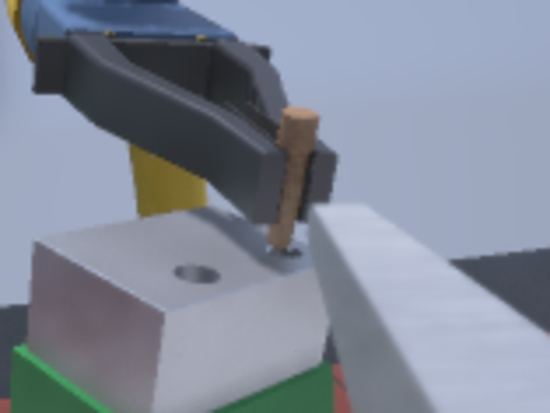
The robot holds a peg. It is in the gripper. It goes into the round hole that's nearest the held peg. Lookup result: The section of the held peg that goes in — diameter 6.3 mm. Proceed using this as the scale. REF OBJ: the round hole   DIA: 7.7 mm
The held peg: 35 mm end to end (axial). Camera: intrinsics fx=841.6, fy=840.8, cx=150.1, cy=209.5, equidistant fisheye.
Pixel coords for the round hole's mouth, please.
(284, 251)
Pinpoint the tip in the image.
(277, 248)
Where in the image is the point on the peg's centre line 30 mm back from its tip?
(298, 131)
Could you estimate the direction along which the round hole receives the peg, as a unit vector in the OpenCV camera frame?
[-0.11, 0.95, 0.31]
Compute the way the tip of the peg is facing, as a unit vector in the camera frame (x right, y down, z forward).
[-0.10, 0.92, 0.39]
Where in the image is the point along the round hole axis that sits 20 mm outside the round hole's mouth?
(298, 173)
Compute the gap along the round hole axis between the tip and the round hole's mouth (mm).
1.1 mm
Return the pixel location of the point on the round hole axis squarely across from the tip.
(285, 247)
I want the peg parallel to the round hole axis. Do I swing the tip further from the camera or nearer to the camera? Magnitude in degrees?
nearer, 5°
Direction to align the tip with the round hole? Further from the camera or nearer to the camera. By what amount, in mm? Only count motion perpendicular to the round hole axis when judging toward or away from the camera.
Can't tell exactly from this view: probably between 7.0 mm nearer and 4.0 mm further. A closer look or another angle would help.
